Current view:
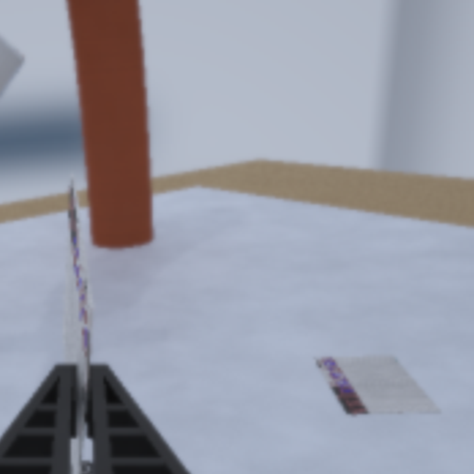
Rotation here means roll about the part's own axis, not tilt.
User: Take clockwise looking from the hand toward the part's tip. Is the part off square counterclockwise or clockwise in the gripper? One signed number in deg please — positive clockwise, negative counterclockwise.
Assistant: 3

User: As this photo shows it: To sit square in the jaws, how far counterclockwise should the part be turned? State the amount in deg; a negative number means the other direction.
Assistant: 3

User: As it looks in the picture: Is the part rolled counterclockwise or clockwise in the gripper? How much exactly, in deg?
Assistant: clockwise, 3°
